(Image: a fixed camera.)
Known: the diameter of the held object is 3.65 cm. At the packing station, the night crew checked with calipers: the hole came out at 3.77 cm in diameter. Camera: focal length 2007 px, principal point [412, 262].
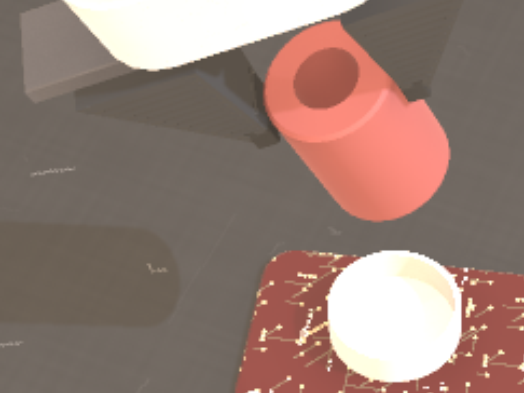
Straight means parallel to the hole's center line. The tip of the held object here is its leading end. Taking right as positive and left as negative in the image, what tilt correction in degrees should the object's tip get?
-18°
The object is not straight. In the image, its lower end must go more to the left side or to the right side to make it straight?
left
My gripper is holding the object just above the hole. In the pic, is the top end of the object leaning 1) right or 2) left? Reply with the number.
2
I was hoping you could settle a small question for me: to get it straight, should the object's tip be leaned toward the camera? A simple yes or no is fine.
Yes
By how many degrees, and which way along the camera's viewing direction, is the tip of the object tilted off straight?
10° away from the camera
